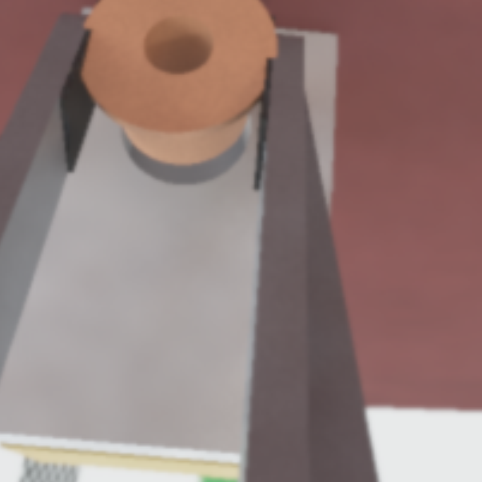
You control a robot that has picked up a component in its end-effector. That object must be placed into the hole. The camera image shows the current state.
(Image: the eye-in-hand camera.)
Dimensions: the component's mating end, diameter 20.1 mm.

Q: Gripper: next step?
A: It's lined up and straight, so slide it straight in.

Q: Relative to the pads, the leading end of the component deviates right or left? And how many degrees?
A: 1.8 deg right
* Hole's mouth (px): (186, 124)
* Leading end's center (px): (185, 105)
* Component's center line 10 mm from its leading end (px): (181, 72)
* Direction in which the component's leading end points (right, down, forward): [-0.05, 0.53, 0.84]
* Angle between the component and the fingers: 71.5 deg
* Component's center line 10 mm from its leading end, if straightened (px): (183, 73)
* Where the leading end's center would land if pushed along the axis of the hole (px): (186, 124)
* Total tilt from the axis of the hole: 2.1 deg
